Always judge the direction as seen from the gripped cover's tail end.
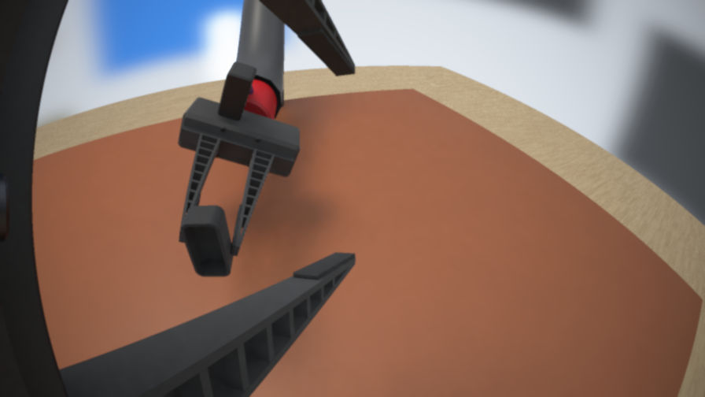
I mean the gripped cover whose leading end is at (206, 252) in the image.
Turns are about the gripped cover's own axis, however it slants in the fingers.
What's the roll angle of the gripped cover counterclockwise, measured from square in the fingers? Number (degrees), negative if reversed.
-21
